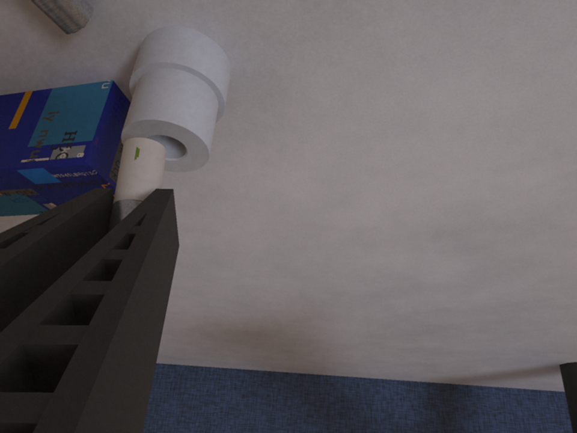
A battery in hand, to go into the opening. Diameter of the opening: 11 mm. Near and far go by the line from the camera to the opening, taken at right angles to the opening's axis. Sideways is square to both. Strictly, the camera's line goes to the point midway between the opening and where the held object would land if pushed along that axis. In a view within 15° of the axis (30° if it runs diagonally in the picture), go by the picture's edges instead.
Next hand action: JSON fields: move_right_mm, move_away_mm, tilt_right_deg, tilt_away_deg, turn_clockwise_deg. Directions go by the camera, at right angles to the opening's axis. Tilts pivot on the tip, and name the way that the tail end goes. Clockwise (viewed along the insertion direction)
{"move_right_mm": 5.1, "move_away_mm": 6.6, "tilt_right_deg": -5, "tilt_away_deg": -3, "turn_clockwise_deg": 0}
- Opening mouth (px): (166, 148)
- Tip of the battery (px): (145, 147)
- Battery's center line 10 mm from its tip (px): (140, 182)
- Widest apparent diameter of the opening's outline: 41 px
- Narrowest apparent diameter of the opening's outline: 22 px
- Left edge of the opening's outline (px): (146, 142)
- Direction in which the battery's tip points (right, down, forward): [0.01, -0.93, 0.36]
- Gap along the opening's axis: 5.9 mm
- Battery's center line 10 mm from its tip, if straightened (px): (136, 180)
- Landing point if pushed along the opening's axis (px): (150, 129)
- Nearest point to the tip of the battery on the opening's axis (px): (161, 165)
